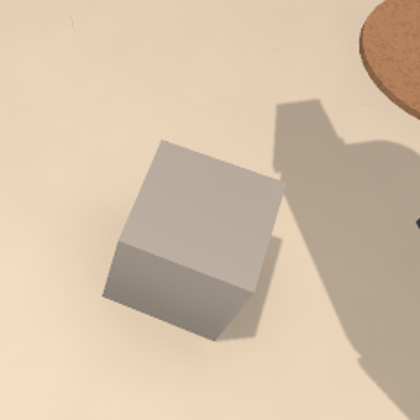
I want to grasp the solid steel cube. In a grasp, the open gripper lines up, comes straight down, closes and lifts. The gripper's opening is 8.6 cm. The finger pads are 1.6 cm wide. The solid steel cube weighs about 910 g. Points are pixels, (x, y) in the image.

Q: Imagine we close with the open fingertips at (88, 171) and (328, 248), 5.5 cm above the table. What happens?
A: The fingers miss it, and close on air.
